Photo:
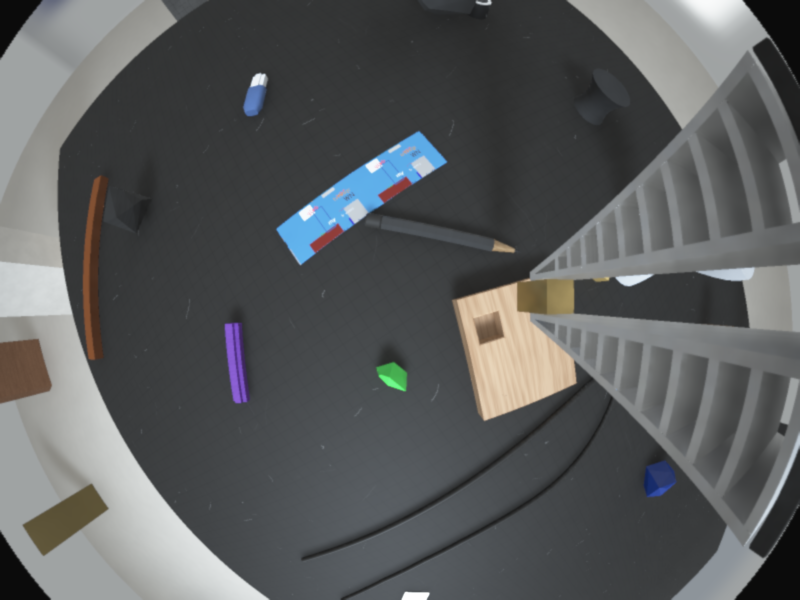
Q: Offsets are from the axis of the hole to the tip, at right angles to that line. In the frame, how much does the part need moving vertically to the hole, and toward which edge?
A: 19.7 mm, toward the bottom edge

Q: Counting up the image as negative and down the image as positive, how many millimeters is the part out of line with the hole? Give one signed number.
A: -19.7 mm

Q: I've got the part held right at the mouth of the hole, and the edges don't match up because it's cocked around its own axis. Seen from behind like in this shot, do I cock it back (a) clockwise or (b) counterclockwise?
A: b

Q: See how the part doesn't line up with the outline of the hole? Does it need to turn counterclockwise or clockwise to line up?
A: counterclockwise

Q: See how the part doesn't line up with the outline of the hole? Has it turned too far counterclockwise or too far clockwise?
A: clockwise

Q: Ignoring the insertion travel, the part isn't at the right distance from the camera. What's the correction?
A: Bring it closer to the camera.

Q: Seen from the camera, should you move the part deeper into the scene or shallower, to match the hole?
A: Shallower
